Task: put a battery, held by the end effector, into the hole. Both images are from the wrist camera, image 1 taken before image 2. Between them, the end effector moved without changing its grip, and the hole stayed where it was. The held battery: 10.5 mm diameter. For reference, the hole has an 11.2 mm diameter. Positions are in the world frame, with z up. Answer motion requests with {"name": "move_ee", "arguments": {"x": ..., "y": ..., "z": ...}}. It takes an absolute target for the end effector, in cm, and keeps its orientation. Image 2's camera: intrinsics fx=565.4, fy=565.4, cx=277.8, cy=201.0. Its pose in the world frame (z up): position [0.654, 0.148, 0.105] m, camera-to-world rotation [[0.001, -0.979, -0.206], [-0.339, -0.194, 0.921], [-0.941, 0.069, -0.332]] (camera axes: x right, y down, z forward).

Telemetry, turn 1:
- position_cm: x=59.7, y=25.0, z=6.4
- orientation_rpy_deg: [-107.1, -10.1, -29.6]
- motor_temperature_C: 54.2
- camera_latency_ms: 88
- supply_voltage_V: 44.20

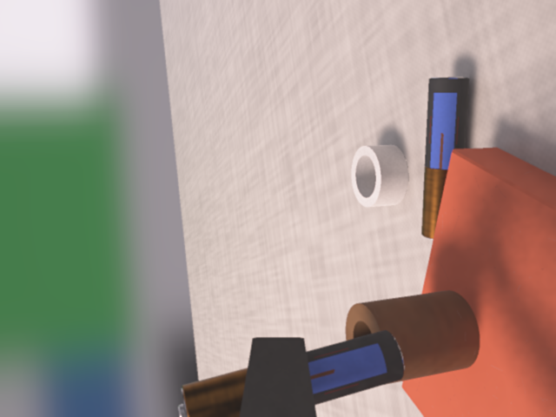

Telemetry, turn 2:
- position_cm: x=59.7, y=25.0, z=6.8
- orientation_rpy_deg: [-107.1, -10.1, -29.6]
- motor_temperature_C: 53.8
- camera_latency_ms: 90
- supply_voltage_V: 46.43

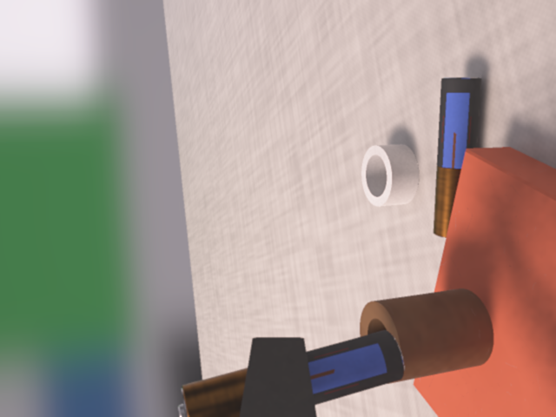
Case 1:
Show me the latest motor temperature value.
53.8 C
